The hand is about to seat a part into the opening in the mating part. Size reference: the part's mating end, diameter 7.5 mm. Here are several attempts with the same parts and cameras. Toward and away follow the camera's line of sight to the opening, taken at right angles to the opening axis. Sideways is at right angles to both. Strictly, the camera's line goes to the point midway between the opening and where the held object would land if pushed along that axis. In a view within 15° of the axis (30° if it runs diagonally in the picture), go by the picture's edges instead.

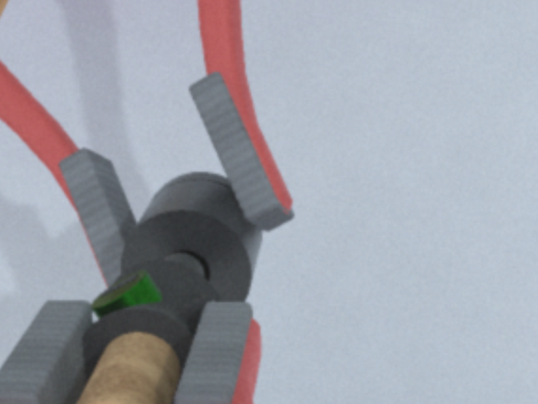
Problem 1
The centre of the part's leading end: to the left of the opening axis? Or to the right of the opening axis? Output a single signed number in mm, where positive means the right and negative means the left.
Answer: -0.6
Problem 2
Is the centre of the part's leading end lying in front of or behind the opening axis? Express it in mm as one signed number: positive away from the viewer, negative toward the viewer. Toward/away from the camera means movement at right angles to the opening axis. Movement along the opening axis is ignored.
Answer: -1.4
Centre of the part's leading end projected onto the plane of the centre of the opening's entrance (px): (185, 264)

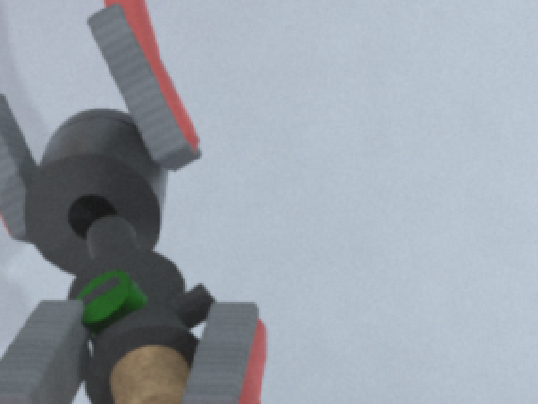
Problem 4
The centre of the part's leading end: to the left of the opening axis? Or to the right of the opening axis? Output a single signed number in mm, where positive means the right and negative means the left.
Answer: 3.3
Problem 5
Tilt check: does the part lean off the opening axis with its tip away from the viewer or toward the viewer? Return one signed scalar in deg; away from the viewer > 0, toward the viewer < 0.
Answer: -5
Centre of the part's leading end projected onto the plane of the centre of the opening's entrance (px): (113, 221)

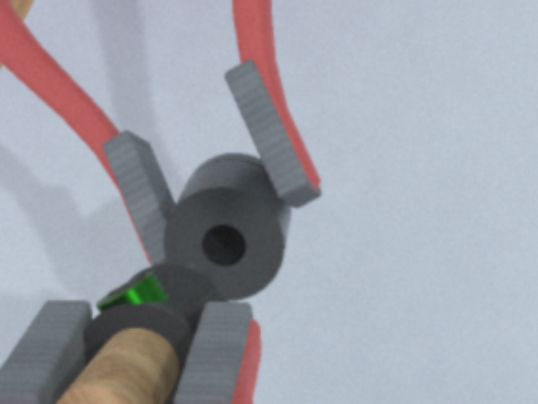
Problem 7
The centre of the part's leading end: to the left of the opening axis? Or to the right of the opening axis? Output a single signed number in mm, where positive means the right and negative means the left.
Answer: -2.1
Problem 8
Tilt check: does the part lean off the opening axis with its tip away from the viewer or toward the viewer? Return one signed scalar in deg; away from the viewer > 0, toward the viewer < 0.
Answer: 3
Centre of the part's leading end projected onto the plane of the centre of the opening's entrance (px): (212, 242)

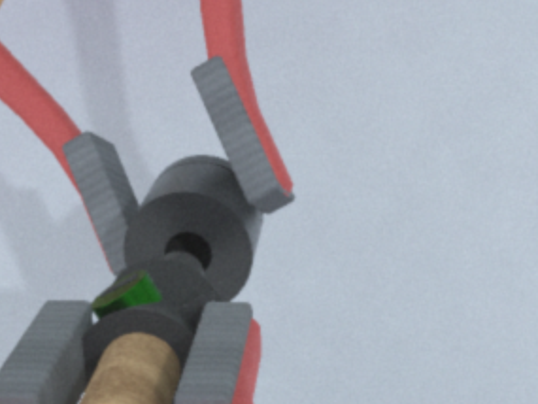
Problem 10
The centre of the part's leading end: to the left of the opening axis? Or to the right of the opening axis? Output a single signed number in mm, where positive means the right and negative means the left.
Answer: 0.0
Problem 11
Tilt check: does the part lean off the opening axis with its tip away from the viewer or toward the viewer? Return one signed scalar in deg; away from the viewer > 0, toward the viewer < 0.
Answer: 0
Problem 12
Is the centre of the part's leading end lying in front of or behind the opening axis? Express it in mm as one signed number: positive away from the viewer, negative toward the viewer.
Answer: 0.0
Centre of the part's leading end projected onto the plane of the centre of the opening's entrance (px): (188, 254)

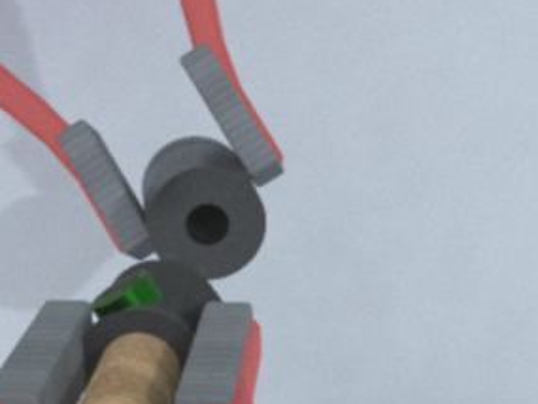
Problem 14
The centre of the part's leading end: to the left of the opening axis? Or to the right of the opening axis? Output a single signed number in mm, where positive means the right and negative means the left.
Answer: -6.5
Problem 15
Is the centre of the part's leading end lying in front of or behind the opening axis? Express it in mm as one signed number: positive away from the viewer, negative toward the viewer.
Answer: -1.5
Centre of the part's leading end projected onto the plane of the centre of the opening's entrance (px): (170, 225)

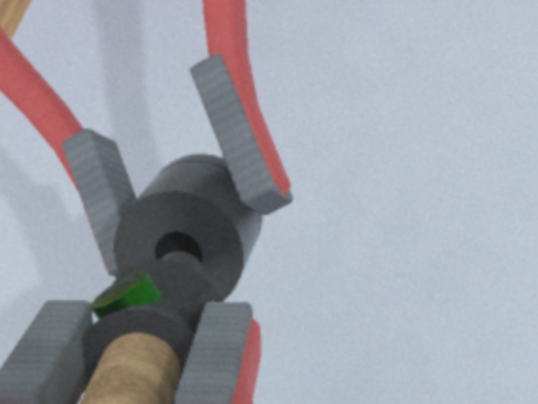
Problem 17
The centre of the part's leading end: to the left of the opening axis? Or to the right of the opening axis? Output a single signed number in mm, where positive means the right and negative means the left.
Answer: 1.8
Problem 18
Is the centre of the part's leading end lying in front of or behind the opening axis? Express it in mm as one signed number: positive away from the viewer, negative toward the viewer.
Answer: 0.1
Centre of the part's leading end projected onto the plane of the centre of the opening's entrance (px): (187, 260)

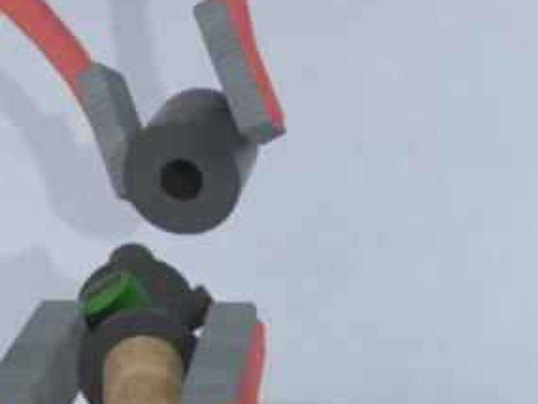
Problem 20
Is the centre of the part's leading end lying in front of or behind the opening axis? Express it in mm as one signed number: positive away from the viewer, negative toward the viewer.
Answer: 4.0
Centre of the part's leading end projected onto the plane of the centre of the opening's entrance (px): (172, 197)

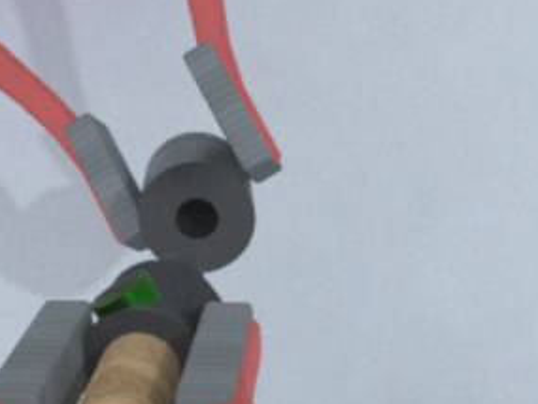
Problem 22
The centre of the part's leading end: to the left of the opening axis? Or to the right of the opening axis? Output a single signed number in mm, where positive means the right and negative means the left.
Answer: -2.4
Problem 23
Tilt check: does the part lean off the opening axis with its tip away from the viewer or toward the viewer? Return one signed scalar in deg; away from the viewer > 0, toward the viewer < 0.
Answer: -1
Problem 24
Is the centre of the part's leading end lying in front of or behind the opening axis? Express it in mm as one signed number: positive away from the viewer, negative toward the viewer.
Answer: -0.5
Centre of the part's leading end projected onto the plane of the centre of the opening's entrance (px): (184, 215)
